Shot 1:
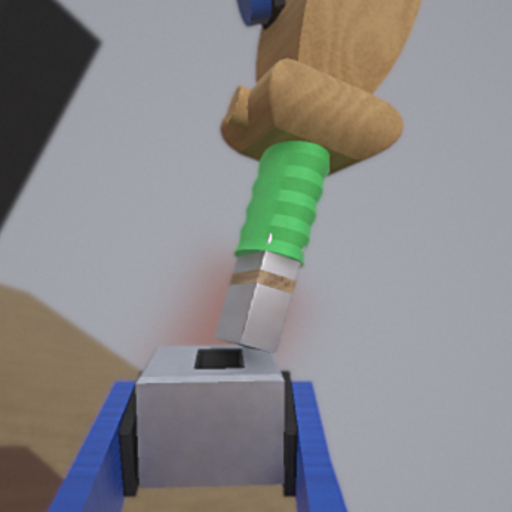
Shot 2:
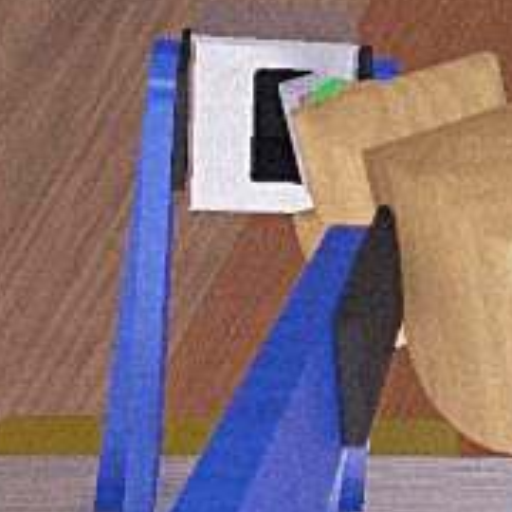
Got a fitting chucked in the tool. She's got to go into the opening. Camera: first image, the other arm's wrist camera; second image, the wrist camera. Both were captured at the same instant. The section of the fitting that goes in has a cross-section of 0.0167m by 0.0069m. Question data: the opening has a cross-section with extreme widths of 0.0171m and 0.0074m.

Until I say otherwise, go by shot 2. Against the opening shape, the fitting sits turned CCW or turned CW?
CCW
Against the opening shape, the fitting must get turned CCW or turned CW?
CW
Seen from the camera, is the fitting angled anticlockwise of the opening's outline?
Yes
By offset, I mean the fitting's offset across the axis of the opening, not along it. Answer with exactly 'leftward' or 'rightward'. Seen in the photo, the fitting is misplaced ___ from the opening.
rightward
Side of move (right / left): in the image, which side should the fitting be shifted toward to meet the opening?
Left
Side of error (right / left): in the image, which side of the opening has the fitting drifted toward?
Right
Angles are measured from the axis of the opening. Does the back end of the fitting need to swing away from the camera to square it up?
Yes
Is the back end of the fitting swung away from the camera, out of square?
No
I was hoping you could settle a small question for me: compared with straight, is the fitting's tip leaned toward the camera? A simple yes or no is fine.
No
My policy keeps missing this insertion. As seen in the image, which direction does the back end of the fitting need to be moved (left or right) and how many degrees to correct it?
Left, 17 degrees
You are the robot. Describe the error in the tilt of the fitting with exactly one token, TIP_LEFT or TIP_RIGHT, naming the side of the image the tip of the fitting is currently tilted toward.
TIP_LEFT
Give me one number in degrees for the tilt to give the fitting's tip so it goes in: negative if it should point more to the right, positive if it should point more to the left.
-17°
